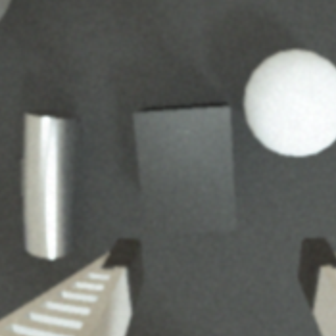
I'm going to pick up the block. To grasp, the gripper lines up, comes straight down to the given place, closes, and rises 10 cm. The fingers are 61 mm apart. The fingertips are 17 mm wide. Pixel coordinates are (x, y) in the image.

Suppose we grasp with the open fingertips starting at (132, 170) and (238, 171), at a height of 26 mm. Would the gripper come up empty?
No
